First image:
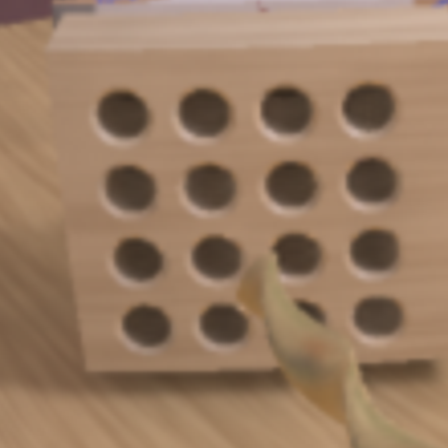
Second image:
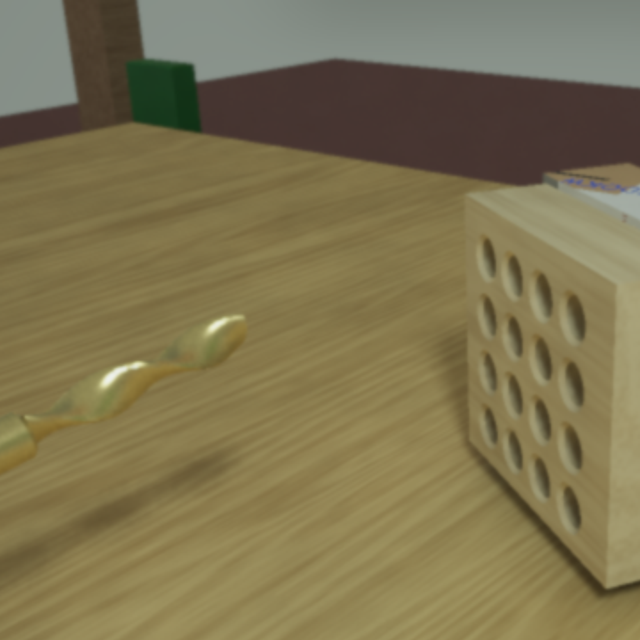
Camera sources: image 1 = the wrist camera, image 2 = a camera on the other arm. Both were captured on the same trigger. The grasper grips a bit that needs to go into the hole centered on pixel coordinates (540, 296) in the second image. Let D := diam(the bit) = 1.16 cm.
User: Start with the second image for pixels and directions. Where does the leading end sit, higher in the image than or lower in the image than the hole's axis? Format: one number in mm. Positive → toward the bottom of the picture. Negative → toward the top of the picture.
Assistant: -3.8
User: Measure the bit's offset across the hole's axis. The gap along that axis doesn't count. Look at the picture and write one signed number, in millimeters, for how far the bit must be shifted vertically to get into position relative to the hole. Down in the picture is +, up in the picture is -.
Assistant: +3.8 mm
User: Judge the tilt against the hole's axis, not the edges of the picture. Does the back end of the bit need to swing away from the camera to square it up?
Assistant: Yes
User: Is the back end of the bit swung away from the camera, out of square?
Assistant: No
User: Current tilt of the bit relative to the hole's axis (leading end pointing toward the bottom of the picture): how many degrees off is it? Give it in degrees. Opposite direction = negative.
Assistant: -16
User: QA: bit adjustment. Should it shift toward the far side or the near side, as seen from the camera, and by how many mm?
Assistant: Near side, 6.4 mm
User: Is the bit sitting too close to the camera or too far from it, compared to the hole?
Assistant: Too far
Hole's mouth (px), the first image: (286, 113)
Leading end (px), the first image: (256, 278)
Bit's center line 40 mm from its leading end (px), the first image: (367, 421)
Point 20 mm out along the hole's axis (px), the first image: (288, 146)
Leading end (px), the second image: (240, 329)
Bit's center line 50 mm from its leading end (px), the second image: (62, 415)
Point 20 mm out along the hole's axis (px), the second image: (473, 307)
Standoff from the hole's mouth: 81.8 mm
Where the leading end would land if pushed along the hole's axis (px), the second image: (529, 284)
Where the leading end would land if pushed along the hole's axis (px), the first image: (254, 109)
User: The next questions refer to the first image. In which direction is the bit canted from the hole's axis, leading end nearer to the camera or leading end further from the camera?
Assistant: Nearer
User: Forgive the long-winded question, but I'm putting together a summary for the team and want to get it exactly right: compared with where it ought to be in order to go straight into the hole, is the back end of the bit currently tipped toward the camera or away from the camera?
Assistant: Away
